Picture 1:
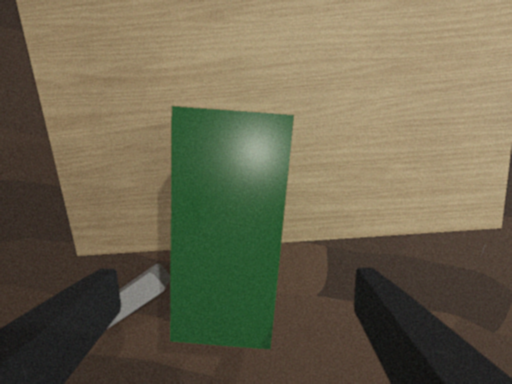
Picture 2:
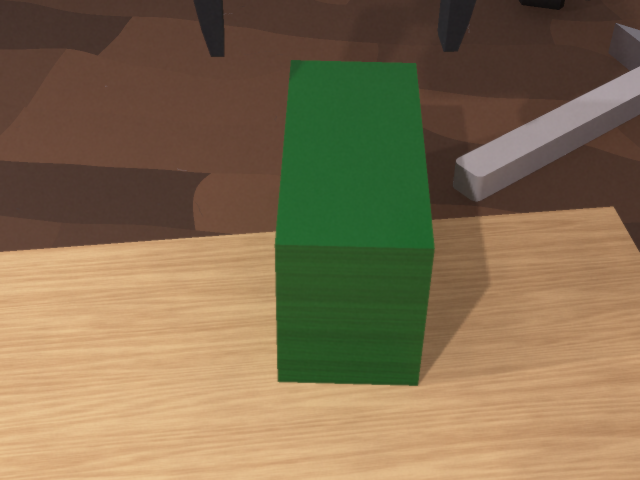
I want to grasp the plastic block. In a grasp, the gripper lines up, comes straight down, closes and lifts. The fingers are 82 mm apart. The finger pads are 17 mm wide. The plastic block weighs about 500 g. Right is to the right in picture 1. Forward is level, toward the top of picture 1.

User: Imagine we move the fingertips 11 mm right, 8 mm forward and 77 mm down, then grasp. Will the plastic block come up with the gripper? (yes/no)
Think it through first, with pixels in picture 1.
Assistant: Open fingertips: (200, 207) and (331, 206)
Their height above the table: 43 mm
Way in: a finger hits the plastic block at (186, 236).
Answer: no

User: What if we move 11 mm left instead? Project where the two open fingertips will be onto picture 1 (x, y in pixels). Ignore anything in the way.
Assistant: (89, 288) and (323, 287)

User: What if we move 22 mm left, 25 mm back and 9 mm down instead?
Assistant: (85, 331) and (286, 331)
